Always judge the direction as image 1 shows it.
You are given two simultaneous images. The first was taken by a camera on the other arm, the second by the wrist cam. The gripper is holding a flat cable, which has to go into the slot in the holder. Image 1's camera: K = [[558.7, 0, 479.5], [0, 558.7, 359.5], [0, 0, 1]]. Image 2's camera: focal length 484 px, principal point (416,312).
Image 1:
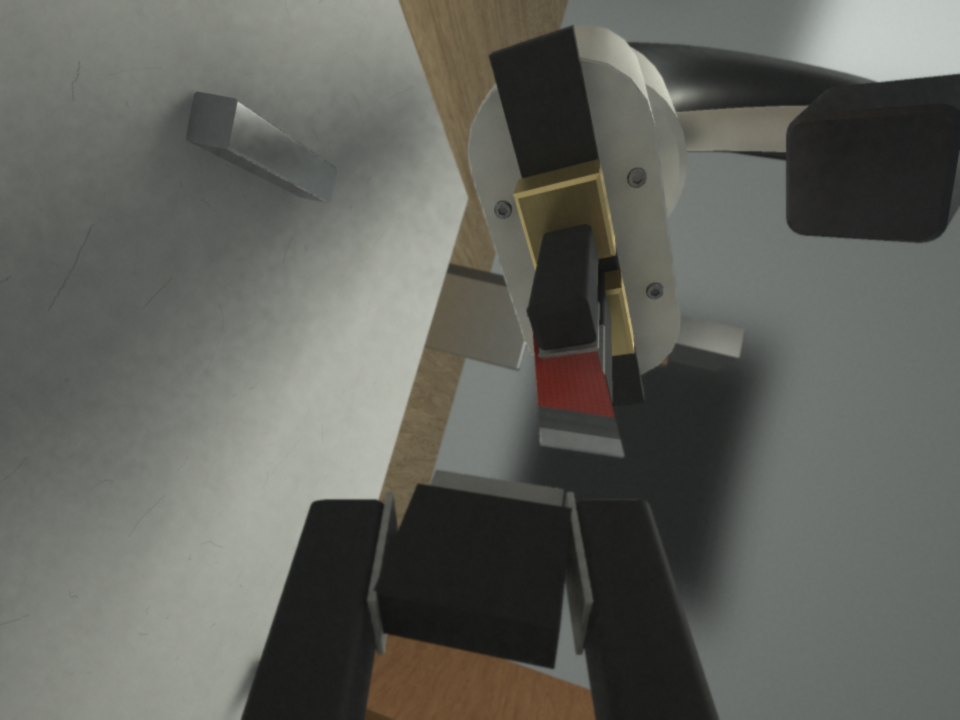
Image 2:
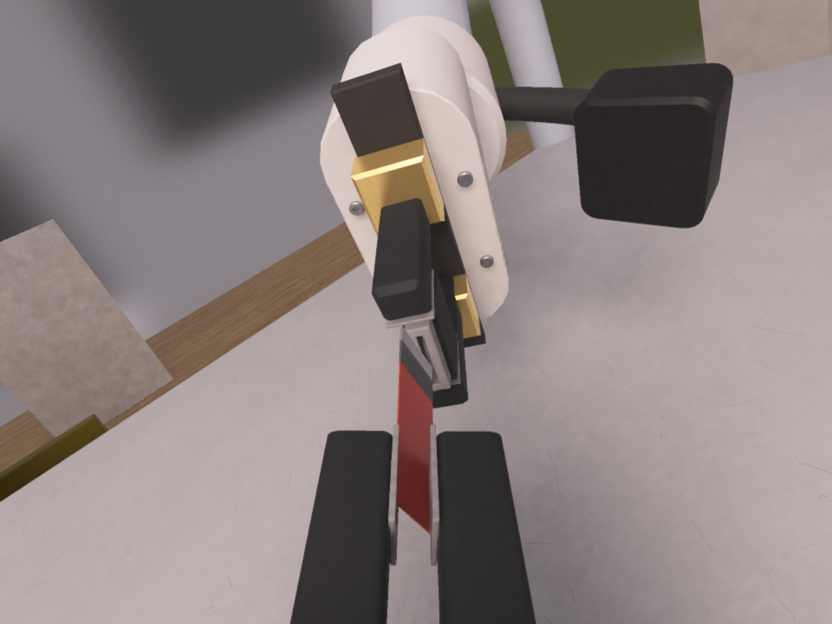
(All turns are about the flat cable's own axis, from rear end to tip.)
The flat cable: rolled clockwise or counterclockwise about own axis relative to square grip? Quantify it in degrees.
Clockwise, 26.9°
